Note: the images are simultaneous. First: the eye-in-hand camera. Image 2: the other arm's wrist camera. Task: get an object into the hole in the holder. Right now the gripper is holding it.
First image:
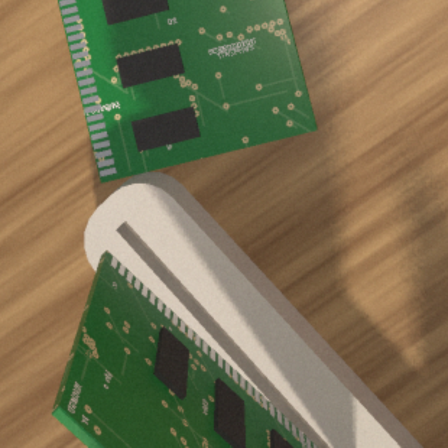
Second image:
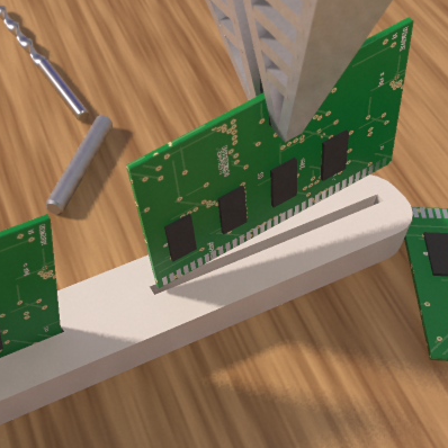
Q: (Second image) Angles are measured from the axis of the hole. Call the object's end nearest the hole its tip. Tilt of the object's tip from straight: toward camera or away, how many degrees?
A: Away, 7°
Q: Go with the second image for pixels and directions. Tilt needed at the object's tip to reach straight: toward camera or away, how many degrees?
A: Toward, 7°
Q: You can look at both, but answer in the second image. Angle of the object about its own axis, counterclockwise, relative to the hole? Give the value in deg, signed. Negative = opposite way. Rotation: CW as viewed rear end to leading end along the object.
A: 1
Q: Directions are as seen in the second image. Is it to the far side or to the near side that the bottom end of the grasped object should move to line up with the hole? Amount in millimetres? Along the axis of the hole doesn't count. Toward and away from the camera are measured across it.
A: 0 mm
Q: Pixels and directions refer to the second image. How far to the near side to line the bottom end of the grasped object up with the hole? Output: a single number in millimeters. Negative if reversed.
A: 0
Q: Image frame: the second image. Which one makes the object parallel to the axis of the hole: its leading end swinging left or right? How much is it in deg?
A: left, 8°
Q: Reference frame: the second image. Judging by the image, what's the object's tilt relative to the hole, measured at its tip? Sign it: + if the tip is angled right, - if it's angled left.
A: 8°
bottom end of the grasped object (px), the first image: [231, 371]
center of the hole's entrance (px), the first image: [236, 354]
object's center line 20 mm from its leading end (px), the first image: [232, 438]
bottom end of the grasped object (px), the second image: [274, 223]
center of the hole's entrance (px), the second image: [270, 242]
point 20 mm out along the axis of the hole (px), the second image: [282, 191]
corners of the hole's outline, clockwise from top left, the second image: [149, 286], [376, 194], [383, 201], [155, 294]
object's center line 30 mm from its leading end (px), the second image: [273, 148]
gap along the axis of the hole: 8 mm
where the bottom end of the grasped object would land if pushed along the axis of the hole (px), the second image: [270, 242]
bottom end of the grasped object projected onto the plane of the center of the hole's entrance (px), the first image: [236, 354]
